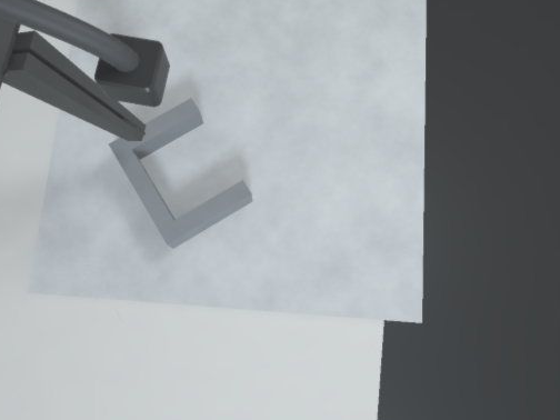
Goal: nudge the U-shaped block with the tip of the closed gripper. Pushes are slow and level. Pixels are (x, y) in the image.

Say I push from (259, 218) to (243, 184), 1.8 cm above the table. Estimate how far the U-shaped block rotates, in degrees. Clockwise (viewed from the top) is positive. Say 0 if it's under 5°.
-15
